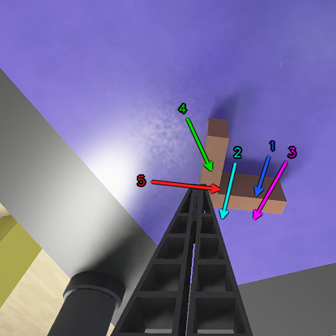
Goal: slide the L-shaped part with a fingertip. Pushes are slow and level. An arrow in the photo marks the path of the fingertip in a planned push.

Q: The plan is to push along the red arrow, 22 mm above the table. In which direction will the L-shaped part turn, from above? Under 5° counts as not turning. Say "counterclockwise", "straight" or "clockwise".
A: counterclockwise
